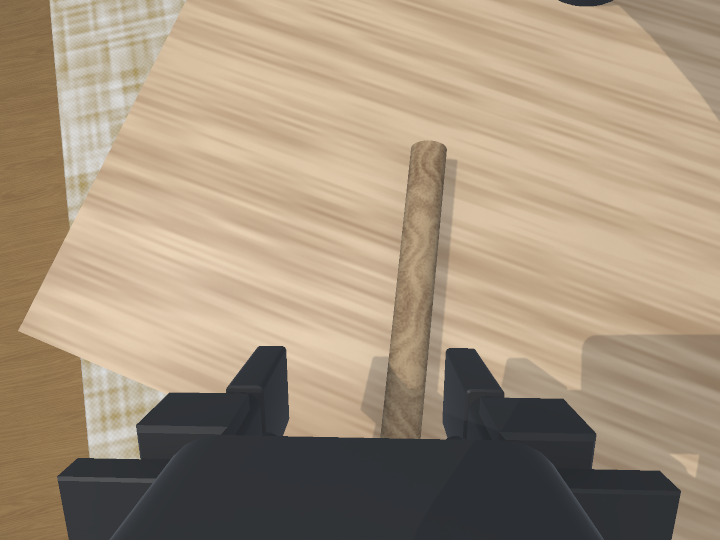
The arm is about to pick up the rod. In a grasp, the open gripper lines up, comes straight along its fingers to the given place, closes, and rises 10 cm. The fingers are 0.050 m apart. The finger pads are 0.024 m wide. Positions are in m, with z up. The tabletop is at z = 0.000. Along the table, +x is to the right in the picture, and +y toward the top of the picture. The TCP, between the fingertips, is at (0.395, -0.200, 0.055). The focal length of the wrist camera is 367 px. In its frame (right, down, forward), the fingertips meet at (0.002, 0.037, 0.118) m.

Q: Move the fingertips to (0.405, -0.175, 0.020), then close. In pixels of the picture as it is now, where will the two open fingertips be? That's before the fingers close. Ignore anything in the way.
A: (331, 310) and (448, 312)

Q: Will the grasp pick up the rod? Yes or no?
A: No

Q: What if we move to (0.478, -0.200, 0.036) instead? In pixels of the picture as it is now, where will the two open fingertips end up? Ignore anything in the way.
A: (524, 377) and (664, 379)

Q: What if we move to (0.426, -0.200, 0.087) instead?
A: (389, 405) and (604, 409)
